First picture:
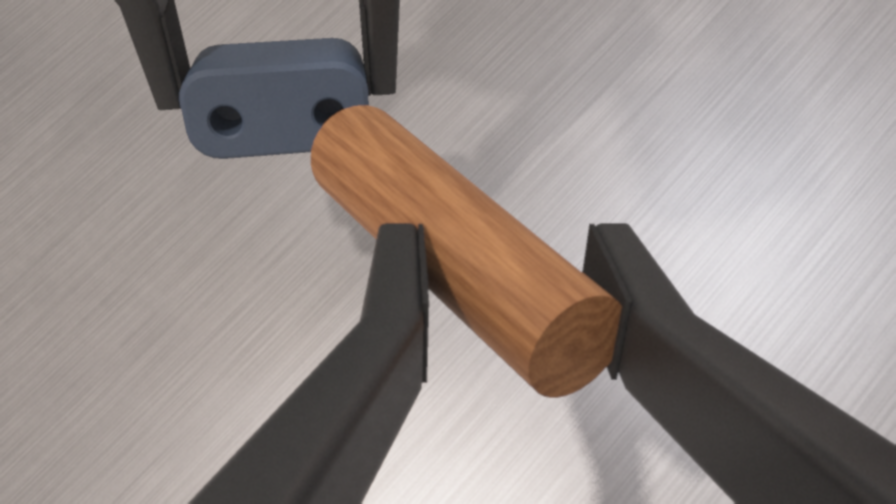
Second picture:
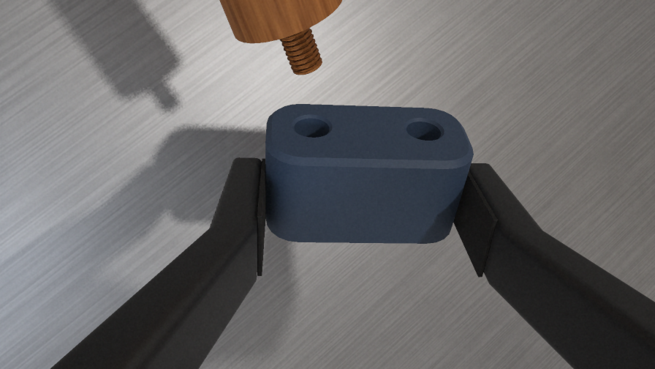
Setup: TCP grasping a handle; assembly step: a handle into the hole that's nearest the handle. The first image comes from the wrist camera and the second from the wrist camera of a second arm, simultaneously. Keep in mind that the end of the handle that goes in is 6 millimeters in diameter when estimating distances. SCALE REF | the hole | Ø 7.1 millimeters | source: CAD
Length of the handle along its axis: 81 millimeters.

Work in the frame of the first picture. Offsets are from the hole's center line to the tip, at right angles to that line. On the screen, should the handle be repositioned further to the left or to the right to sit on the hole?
It should be repositioned further to the left.
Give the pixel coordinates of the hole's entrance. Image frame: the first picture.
(329, 114)
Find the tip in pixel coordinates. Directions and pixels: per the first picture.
(336, 135)
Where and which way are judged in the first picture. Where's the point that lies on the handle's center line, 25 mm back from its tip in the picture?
(389, 181)
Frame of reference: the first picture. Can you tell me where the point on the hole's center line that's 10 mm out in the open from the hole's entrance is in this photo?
(329, 130)
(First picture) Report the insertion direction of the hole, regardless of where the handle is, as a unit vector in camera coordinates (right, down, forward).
[-0.15, -0.51, 0.85]
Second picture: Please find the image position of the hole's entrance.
(312, 125)
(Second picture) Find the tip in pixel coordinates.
(307, 67)
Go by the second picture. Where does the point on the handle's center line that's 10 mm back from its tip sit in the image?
(289, 16)
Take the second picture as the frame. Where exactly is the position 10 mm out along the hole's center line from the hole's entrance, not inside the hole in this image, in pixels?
(314, 81)
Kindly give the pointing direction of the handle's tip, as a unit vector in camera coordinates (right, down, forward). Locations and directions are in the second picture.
[0.30, 0.74, 0.60]
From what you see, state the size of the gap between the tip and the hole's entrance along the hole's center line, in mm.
12.9
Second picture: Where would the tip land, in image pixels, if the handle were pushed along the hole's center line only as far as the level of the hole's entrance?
(304, 125)
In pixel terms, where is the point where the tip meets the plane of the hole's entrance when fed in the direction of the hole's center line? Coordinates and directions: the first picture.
(335, 114)
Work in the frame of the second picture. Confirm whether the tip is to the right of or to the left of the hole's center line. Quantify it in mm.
1.4 mm left
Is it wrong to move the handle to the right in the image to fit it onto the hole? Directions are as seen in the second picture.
No
